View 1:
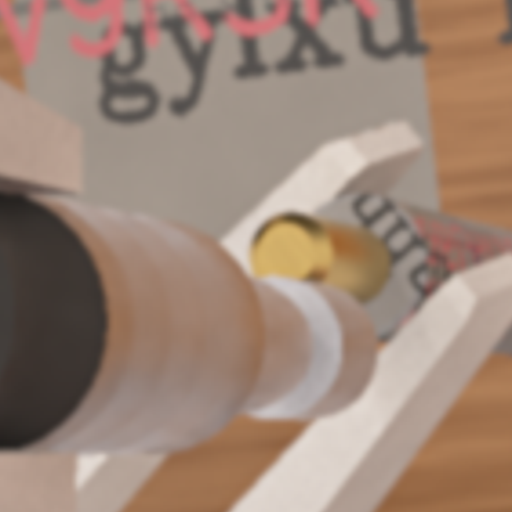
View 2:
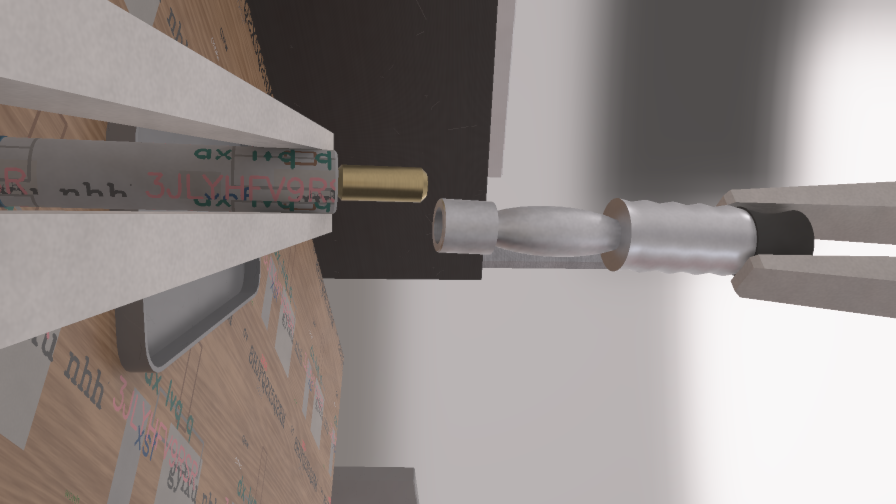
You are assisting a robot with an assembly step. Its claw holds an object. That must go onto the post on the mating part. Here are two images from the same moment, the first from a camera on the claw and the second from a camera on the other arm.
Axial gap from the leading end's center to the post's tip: 3 mm
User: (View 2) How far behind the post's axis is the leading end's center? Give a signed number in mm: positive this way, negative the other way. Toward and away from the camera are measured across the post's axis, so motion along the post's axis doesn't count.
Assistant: -3
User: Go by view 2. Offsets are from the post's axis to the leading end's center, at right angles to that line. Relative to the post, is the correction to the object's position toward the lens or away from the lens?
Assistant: Away from the lens
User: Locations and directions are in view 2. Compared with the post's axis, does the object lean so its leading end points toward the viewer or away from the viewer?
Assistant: Toward
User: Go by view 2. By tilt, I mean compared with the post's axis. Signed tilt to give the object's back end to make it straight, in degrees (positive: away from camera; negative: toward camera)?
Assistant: -2°
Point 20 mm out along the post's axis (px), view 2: (512, 187)
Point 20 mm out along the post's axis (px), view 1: (204, 239)
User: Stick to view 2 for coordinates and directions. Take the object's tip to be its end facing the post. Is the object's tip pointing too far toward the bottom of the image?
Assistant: No
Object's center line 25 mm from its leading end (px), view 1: (224, 343)
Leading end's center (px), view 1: (313, 351)
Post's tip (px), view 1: (285, 254)
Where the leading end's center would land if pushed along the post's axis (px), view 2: (427, 225)
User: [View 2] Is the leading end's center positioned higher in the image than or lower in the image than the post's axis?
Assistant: Lower
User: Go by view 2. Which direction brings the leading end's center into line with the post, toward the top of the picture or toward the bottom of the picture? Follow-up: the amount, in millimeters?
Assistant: 9 mm up
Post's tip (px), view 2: (425, 185)
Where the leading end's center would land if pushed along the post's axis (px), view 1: (322, 352)
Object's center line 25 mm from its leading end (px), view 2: (545, 231)
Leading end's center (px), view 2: (438, 225)
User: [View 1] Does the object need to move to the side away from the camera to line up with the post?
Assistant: Yes
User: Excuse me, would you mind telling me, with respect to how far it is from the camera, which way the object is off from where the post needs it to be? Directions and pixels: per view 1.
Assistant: Too near the camera
